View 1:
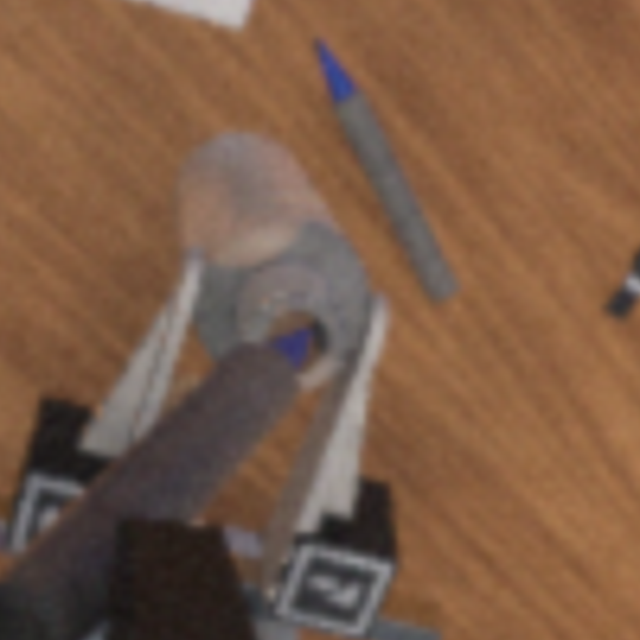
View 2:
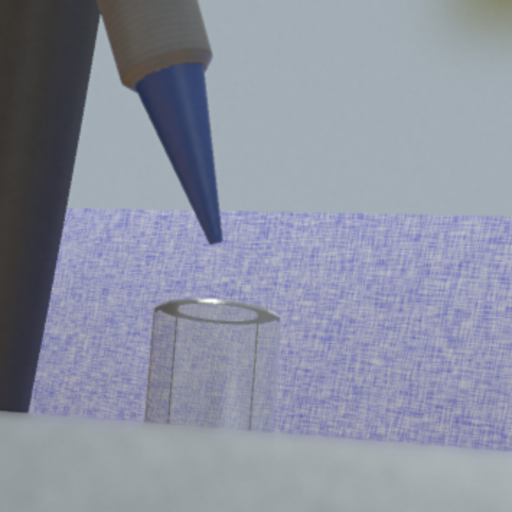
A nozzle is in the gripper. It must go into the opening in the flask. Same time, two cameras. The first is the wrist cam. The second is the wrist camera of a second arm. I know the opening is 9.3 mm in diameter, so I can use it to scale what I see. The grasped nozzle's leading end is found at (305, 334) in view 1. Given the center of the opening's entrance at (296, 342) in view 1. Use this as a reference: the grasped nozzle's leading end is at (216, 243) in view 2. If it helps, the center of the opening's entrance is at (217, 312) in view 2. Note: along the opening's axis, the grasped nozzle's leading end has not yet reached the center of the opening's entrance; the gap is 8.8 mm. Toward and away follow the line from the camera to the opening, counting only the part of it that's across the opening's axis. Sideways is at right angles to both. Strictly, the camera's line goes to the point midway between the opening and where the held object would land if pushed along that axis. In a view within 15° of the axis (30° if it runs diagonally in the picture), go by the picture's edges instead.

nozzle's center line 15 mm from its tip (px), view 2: (179, 112)
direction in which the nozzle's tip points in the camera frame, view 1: [0.42, -0.41, 0.81]
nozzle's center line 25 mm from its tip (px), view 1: (245, 396)
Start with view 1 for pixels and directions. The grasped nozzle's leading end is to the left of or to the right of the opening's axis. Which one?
right
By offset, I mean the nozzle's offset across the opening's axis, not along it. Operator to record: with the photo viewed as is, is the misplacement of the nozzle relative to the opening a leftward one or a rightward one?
Rightward
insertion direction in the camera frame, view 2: [-0.08, 1.00, -0.03]
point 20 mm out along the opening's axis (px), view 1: (312, 381)
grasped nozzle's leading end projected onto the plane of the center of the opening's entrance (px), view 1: (298, 318)
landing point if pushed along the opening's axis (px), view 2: (210, 317)
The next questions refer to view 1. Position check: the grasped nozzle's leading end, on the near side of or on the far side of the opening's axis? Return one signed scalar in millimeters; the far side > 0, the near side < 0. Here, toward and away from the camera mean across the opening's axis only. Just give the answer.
-3.1
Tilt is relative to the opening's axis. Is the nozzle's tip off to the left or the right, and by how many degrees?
The right, 23°
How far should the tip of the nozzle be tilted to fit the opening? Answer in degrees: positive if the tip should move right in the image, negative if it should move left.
-23°
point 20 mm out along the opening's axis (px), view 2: (231, 137)
